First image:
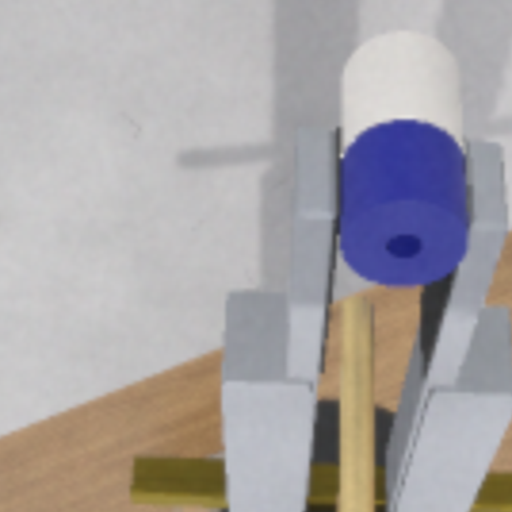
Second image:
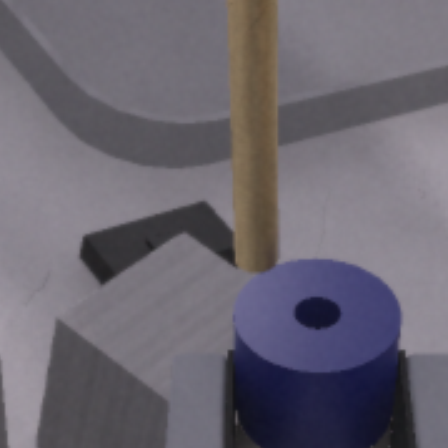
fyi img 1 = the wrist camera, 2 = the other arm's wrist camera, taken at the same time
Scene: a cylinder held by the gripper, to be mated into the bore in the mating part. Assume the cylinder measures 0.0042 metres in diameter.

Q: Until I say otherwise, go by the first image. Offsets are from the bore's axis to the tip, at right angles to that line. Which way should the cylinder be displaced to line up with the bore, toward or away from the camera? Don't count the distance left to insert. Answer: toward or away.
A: toward
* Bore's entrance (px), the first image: [404, 246]
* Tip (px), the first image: [357, 304]
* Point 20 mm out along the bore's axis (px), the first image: [407, 376]
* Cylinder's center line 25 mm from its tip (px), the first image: [356, 475]
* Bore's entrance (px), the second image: [317, 312]
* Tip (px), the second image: [256, 261]
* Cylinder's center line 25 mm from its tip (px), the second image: [252, 28]
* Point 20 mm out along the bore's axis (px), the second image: [323, 149]
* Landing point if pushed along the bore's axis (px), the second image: [257, 325]
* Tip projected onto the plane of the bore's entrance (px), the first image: [357, 252]
